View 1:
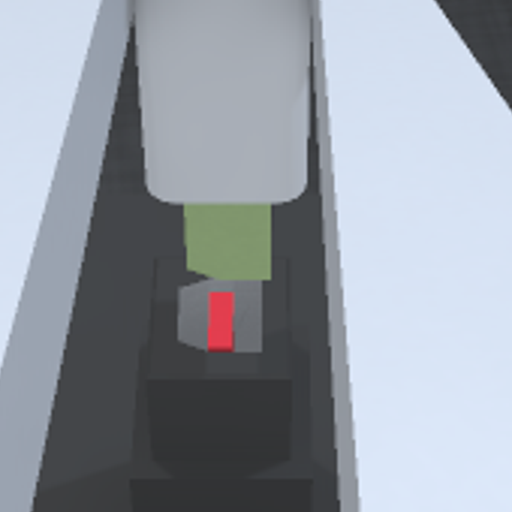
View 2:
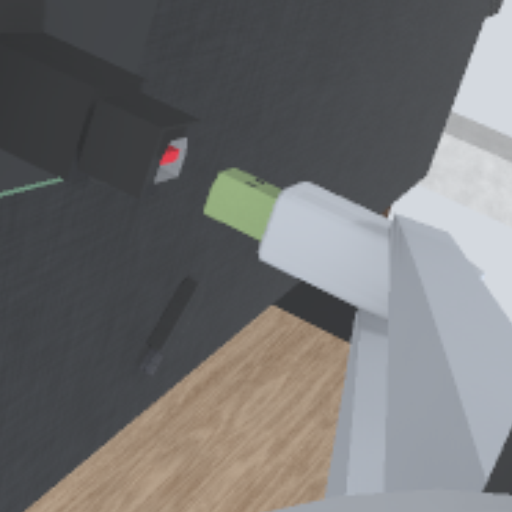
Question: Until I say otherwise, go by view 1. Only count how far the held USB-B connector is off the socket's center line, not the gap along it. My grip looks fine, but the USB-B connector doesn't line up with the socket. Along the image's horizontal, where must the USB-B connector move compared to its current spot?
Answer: To the left of it.
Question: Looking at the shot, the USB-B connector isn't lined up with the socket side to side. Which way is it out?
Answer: Right
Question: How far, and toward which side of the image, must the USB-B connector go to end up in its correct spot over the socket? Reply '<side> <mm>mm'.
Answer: left 1.0mm
